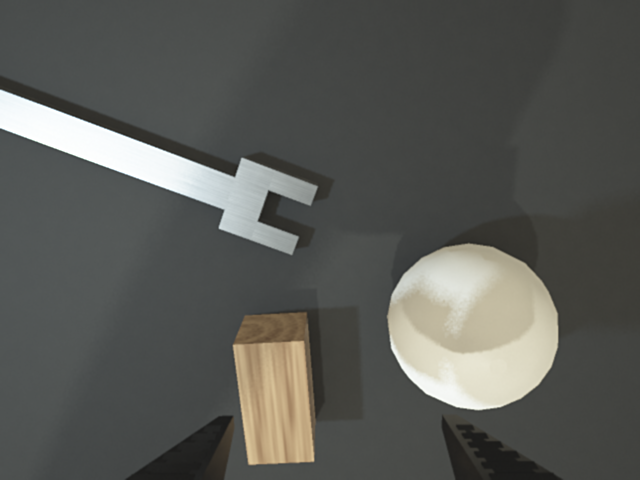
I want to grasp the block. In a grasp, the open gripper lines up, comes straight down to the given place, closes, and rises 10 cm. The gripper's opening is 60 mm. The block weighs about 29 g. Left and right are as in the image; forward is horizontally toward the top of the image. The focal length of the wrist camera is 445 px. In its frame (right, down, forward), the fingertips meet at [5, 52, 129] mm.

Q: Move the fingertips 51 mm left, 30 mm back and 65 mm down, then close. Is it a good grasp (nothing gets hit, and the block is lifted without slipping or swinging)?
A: No

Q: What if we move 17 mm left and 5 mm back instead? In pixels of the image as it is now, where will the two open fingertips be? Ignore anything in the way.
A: [178, 437] and [382, 436]

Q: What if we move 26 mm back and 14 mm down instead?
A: [246, 460] and [425, 459]

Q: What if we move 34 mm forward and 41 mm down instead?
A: [251, 264] and [419, 263]

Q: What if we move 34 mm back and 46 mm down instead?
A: [260, 419] and [407, 418]
